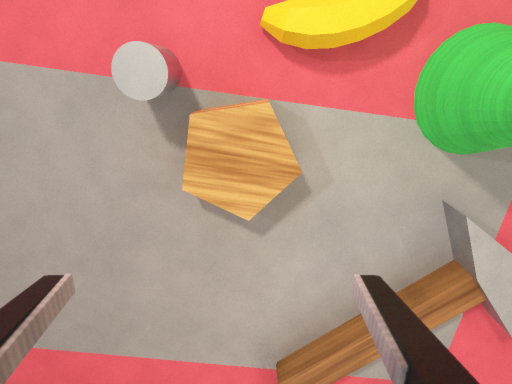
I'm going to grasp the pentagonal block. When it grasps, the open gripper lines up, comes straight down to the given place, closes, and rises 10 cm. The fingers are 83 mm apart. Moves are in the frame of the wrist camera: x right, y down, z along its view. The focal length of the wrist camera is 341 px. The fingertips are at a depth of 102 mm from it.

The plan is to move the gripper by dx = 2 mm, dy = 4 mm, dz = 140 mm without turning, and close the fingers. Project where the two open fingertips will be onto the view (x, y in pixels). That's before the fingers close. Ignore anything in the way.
(182, 234) and (299, 235)

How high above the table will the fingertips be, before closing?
17 mm

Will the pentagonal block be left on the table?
Yes.

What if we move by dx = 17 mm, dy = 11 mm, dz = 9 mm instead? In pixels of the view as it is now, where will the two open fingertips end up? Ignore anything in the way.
(142, 307) and (395, 307)
